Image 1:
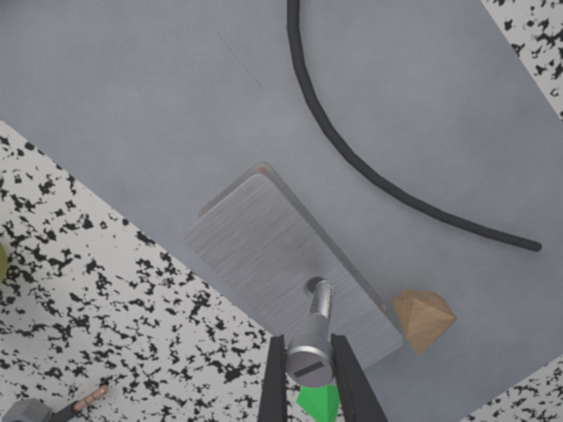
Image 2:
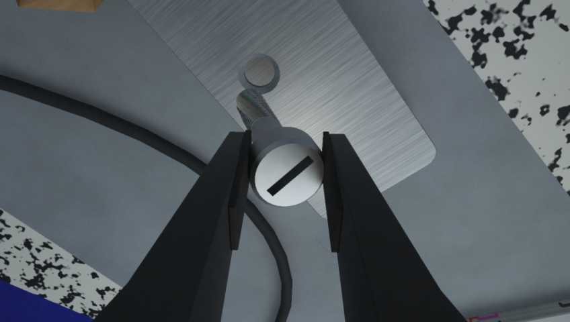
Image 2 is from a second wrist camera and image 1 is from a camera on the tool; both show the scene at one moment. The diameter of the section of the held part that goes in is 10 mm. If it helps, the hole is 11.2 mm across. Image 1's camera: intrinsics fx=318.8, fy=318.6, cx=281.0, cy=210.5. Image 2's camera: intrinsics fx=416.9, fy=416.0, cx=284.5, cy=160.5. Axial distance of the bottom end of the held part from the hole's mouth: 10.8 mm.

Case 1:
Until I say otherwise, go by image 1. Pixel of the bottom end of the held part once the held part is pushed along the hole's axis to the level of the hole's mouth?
(322, 277)
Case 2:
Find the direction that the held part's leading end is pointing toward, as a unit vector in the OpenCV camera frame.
[0.24, -0.33, 0.91]
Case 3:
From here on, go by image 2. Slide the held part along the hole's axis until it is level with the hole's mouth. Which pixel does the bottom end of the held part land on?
(252, 91)
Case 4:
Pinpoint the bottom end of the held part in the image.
(249, 101)
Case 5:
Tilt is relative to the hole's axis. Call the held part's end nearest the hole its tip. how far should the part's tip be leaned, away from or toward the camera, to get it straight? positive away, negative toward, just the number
-5°
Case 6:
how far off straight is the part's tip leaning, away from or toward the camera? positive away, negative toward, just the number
+5°
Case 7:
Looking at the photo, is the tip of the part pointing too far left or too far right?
It's pointing too far left.
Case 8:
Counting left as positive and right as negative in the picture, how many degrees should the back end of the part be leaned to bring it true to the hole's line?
15°
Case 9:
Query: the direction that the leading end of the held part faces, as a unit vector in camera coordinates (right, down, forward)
[-0.25, -0.45, 0.85]
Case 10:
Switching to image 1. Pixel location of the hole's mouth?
(317, 288)
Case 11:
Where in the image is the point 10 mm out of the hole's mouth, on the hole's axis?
(319, 298)
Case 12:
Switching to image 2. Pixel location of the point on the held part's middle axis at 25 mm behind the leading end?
(264, 130)
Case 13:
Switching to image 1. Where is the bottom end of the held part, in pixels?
(325, 288)
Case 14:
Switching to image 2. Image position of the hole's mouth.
(258, 74)
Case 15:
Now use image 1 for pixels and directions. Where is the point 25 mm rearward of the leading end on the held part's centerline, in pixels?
(318, 319)
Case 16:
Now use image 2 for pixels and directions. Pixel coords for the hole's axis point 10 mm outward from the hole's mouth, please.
(256, 82)
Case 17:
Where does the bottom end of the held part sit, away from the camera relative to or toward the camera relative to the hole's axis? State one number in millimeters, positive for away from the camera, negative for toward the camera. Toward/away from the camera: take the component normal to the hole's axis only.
7.0
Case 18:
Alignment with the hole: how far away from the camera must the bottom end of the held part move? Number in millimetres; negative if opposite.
-7.0
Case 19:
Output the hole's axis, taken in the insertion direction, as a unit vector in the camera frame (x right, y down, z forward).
[0.01, -0.48, 0.88]
